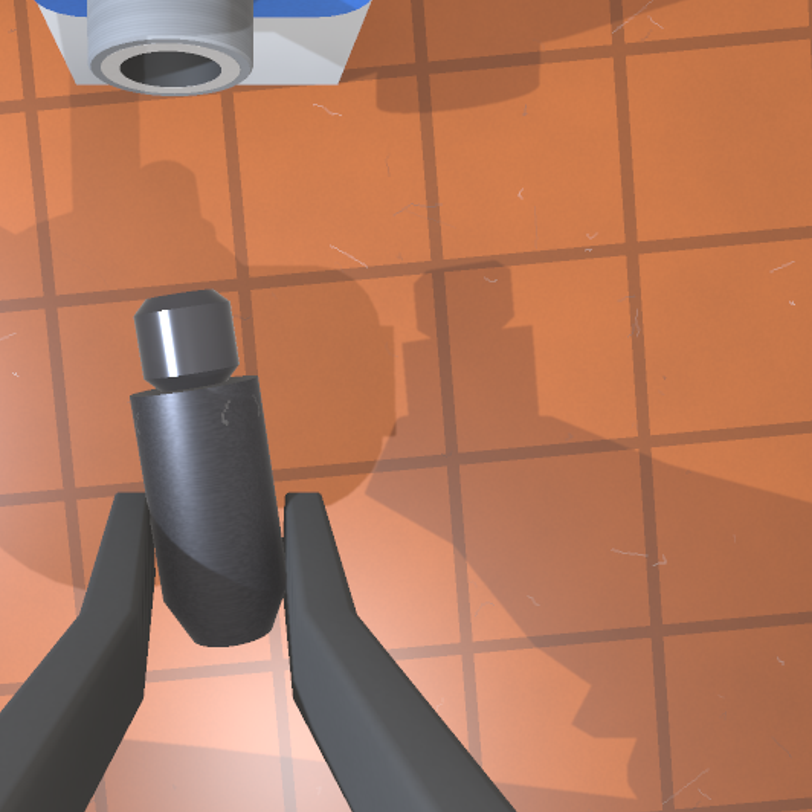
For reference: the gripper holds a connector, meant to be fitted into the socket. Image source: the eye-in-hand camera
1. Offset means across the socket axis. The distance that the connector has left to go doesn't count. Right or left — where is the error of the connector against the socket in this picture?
Right
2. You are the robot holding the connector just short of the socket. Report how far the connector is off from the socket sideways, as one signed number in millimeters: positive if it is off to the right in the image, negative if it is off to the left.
+1 mm
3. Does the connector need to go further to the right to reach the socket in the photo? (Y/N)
N
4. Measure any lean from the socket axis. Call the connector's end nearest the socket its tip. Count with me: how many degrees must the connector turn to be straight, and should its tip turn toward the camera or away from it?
3 degrees, away from the camera.
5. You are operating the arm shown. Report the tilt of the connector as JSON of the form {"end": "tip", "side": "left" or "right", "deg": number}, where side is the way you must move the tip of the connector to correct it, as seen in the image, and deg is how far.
{"end": "tip", "side": "right", "deg": 9}
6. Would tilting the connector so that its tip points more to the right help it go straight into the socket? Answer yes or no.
yes
